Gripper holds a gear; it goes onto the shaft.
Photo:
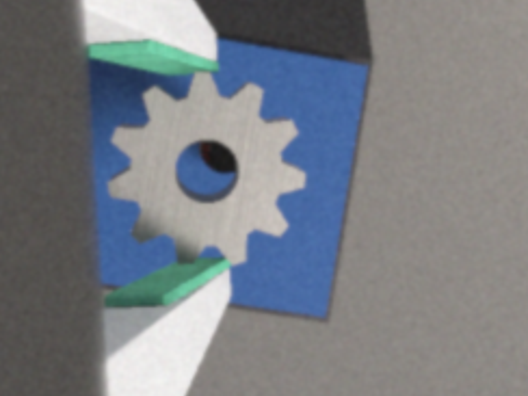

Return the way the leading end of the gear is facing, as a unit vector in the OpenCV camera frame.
[-0.13, -0.10, 0.99]

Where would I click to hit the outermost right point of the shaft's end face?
(250, 149)

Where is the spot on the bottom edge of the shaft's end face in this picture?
(225, 174)

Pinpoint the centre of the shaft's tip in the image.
(225, 149)

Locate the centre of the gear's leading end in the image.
(205, 164)

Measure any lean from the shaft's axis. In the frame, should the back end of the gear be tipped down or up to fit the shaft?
up

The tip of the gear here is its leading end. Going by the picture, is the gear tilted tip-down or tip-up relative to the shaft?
tip-up

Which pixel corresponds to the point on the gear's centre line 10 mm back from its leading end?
(207, 170)

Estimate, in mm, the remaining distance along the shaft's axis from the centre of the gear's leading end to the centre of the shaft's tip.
Hard to tell from nearly end-on: roughly 0 to 15 mm. A side view would help.

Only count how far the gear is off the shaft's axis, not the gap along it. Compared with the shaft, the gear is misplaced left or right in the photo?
Left

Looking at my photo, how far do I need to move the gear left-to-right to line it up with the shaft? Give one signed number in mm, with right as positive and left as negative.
+2.9 mm

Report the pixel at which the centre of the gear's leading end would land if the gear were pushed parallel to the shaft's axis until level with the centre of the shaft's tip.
(205, 164)

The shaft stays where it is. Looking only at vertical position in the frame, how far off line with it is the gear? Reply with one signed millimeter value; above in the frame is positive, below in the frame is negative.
-2.3 mm

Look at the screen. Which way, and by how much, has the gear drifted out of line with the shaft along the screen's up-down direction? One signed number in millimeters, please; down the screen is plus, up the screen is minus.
+2.3 mm
